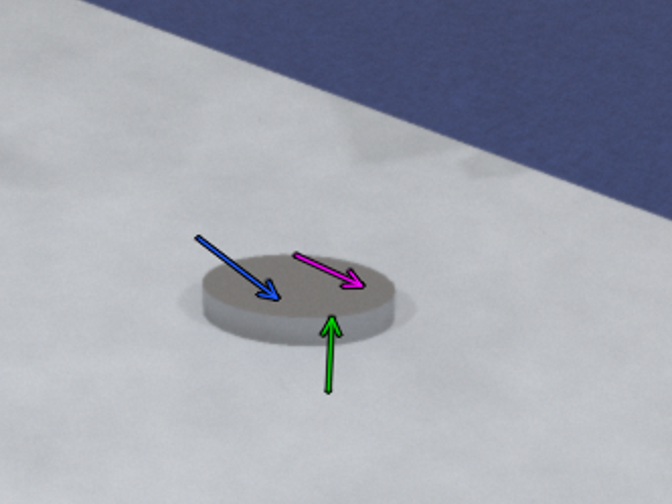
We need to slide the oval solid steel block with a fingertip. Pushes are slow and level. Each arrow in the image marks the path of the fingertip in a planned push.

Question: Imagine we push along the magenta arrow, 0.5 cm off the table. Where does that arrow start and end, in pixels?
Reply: From [295, 255] to [361, 285]

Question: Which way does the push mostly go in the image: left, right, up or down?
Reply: right

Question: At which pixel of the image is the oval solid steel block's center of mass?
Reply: [298, 299]

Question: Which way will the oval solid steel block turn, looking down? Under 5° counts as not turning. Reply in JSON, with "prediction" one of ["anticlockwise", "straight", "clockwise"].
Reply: {"prediction": "clockwise"}
